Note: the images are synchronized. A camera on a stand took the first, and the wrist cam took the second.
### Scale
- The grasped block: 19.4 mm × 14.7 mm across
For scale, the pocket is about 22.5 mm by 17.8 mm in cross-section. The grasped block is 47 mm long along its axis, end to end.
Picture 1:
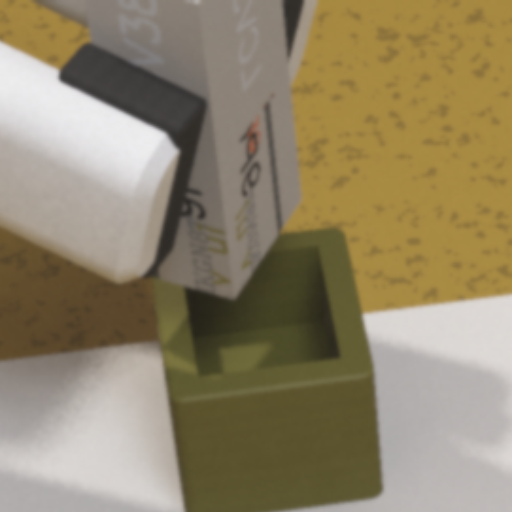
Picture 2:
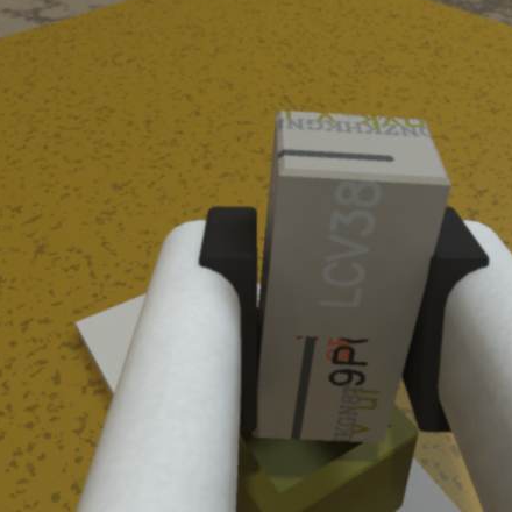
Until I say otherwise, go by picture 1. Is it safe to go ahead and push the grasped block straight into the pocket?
Not yet. Swing the grasped block's tail end 4° farther from the camera, pivoting on its tip. Turn it 32° counterclockwise, as seen from its tail end. Shift the grasped block 4 mm right and 2 mm closer to the camera. Then guide it straight in.
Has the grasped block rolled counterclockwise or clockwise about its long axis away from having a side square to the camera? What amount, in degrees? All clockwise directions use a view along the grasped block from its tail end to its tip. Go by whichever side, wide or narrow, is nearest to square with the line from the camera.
31° clockwise
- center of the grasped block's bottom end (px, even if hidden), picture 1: x=215, y=238
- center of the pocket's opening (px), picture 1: x=259, y=309
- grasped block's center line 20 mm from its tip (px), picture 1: x=200, y=116
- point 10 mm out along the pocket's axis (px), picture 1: x=252, y=248
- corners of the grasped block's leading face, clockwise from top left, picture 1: x=198, y=179, x=295, y=205, x=232, y=298, x=133, y=271
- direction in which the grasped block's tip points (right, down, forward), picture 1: [-0.03, 0.69, 0.73]
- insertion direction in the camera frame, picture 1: [-0.02, 0.73, 0.68]
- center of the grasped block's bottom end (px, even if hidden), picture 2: x=314, y=401
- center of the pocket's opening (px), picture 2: x=305, y=417
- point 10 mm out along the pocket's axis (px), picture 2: x=308, y=379
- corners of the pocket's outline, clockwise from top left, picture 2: x=222, y=409, x=327, y=355, x=390, y=426, x=279, y=493
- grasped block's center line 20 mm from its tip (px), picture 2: x=330, y=307
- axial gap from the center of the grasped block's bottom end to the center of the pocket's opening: 11 mm
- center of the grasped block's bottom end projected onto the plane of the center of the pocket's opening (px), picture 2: x=310, y=442
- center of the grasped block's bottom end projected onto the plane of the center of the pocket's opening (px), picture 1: x=222, y=303
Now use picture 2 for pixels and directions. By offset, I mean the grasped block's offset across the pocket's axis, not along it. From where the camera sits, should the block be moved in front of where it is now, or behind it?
behind
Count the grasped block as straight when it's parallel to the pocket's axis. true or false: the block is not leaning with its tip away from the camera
true
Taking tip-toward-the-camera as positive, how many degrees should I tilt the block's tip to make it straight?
-2 degrees
